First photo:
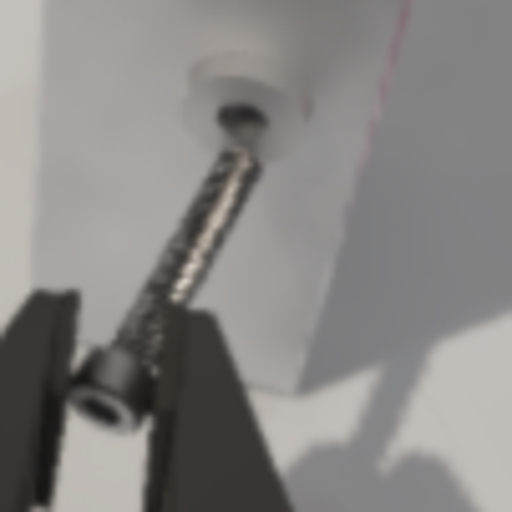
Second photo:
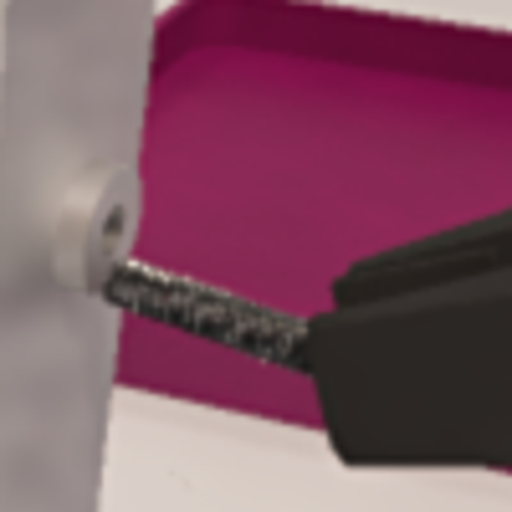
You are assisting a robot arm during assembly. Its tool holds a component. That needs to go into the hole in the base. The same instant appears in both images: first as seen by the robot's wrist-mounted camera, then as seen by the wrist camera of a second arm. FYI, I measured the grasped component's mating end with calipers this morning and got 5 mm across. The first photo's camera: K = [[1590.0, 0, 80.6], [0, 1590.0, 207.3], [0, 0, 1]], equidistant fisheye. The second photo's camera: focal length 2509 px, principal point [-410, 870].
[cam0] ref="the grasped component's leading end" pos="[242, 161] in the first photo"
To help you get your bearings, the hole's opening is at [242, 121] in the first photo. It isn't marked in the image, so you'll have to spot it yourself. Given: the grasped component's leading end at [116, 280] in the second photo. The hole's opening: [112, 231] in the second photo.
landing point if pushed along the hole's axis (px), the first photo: [243, 157]
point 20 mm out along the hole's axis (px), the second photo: [304, 275]
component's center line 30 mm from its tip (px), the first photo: [113, 391]

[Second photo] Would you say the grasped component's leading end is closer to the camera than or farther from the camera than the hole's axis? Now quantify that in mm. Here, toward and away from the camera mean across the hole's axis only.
farther, 3 mm

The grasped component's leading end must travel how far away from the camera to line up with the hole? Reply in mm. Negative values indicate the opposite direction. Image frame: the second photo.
-3
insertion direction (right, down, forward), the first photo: [0.26, -0.76, 0.59]
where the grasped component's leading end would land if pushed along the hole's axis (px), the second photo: [110, 279]
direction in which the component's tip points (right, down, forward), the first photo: [0.44, -0.71, 0.55]

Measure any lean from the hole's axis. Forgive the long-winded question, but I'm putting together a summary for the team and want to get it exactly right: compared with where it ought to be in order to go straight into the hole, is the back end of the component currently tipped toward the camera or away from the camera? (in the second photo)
Toward

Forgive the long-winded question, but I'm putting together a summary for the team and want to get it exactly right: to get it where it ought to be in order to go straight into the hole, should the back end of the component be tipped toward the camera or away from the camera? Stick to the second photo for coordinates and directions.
Away
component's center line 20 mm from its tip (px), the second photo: [286, 340]

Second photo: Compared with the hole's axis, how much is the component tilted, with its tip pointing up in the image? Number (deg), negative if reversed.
5.1
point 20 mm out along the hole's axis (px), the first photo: [197, 282]
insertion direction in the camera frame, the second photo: [-0.82, -0.33, 0.47]

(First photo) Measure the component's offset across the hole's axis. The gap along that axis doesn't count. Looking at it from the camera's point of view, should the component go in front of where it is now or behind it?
front
